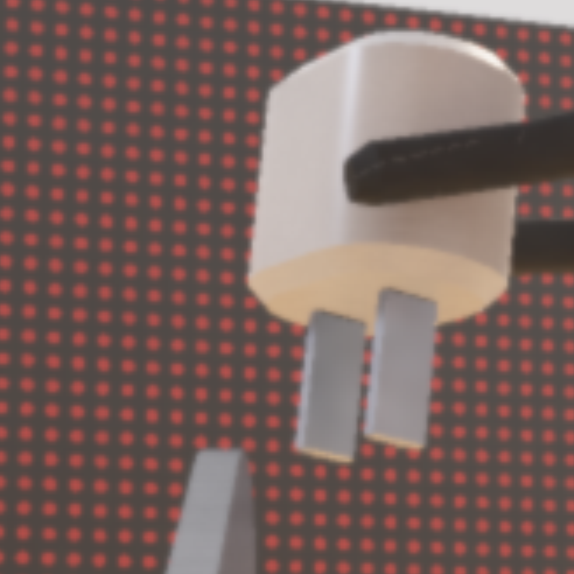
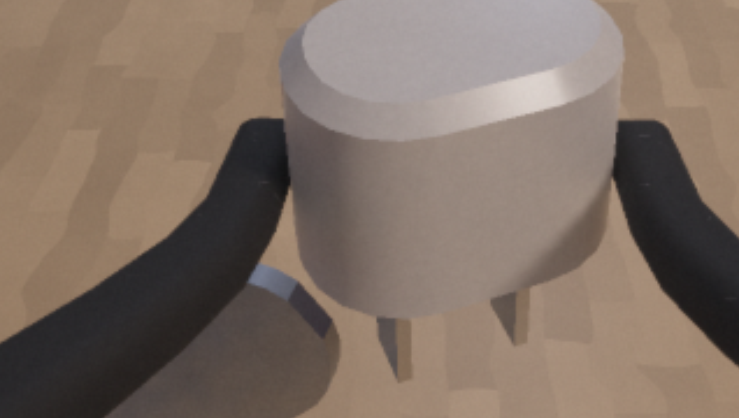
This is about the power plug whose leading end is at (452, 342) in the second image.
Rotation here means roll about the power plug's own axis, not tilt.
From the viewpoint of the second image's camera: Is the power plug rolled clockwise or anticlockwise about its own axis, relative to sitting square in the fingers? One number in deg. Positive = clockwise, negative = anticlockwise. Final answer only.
-22

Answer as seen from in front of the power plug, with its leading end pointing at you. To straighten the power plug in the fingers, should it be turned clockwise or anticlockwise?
anticlockwise

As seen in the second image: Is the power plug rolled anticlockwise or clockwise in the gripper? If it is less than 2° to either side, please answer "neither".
anticlockwise
